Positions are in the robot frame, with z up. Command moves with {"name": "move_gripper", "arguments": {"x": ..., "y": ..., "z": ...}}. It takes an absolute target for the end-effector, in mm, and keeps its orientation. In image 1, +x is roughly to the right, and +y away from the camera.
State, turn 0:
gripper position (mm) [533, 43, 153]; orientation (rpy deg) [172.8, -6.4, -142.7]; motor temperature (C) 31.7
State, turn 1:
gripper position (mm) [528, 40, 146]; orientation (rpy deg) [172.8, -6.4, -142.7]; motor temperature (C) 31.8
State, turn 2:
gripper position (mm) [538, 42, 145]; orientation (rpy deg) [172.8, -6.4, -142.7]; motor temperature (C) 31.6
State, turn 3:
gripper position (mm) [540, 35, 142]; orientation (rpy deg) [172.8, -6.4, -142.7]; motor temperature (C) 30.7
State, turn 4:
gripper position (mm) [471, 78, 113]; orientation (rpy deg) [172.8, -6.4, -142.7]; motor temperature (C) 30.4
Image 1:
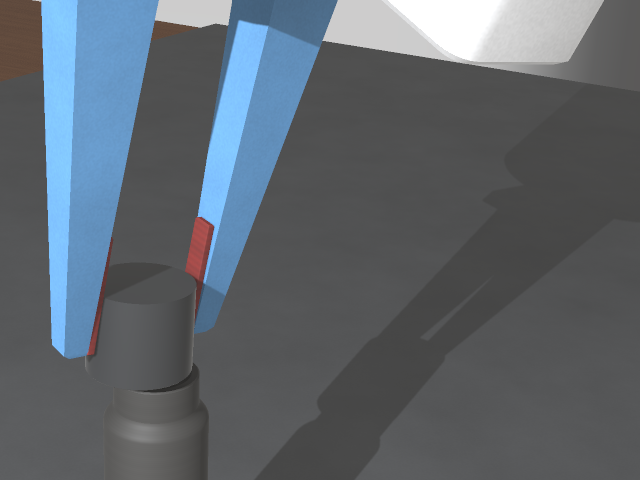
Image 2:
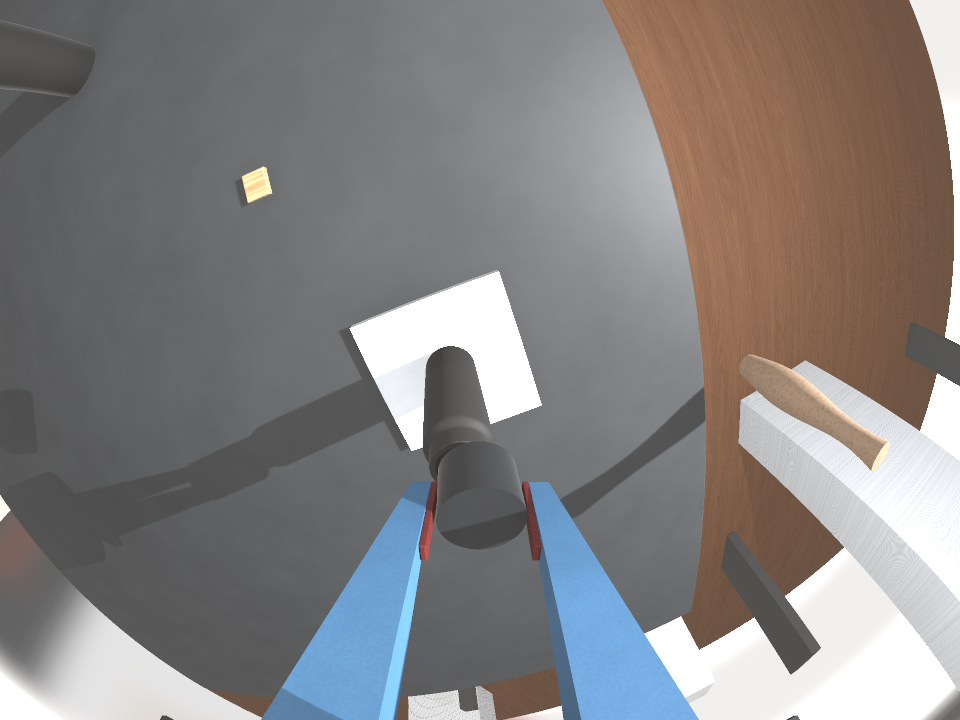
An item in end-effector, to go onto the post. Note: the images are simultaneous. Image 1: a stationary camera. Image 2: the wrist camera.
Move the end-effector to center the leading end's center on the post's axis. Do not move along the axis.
{"name": "move_gripper", "arguments": {"x": 476, "y": 81, "z": 113}}
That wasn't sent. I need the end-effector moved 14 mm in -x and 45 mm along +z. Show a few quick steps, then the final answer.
Now at [471, 78, 113]
Move by [-14, 0, 45]
x: 471 - 14 = 457
y: 78 + 0 = 78
z: 113 + 45 = 158
So: {"name": "move_gripper", "arguments": {"x": 457, "y": 78, "z": 158}}
